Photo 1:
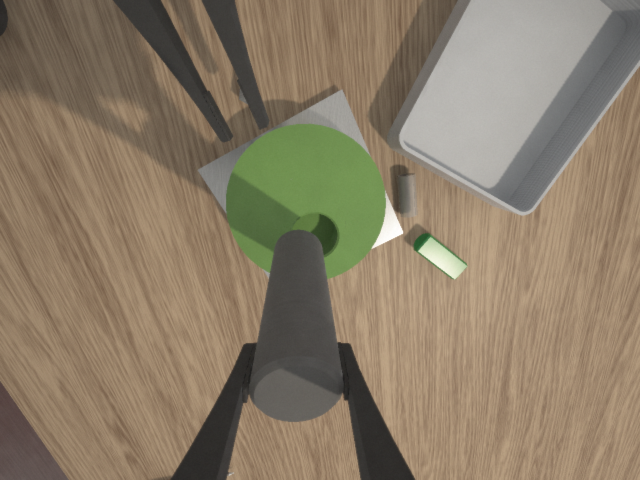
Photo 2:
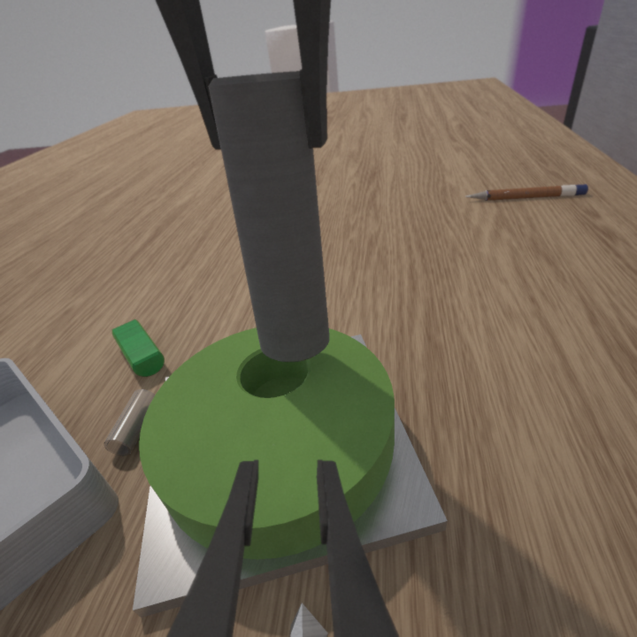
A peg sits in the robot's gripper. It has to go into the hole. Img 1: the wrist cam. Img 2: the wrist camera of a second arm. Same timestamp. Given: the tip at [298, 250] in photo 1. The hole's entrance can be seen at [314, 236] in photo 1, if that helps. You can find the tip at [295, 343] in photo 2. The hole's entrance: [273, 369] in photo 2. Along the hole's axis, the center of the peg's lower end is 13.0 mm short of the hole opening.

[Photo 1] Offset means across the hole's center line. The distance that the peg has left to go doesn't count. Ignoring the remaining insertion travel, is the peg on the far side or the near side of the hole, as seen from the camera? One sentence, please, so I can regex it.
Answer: It is on the far side.

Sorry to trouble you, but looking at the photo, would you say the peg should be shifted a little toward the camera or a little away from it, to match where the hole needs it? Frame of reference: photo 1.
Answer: toward

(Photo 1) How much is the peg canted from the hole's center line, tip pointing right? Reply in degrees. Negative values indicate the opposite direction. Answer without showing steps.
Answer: 0

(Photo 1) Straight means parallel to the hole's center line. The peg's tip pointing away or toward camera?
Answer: toward

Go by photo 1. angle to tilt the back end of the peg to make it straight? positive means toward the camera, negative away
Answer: +7°

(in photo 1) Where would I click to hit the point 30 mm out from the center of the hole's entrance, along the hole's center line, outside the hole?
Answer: [316, 251]

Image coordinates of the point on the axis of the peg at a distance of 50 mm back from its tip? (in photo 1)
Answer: [298, 294]

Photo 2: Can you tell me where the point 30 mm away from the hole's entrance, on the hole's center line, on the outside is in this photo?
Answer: [261, 320]

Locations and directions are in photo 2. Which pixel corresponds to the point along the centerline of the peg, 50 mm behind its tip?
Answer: [280, 240]

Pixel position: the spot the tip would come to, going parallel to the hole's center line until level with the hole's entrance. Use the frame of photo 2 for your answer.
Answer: [299, 364]

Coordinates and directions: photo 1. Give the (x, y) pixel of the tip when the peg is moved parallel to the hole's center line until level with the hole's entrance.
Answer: [298, 244]

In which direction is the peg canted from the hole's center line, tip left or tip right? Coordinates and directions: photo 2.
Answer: Left

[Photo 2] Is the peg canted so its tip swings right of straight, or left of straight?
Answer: Left
